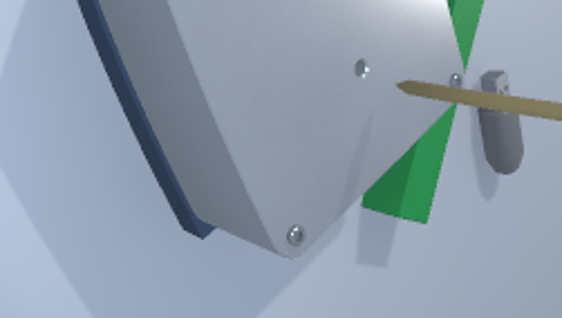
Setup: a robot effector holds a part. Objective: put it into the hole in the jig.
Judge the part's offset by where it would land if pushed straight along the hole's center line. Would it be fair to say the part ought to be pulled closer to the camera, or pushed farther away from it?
pulled

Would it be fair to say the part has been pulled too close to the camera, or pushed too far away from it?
pushed

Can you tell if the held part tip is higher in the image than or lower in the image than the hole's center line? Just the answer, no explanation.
Lower

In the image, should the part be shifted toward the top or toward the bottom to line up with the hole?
Toward the top

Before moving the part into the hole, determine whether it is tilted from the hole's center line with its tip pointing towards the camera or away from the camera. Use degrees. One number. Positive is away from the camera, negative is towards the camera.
15.3

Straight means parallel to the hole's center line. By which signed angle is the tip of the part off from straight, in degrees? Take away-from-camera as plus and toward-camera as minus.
+15.3°
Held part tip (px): x=396, y=84
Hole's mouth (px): x=361, y=68
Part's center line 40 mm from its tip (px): x=524, y=106
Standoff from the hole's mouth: 6 mm
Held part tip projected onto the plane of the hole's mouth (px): x=377, y=81
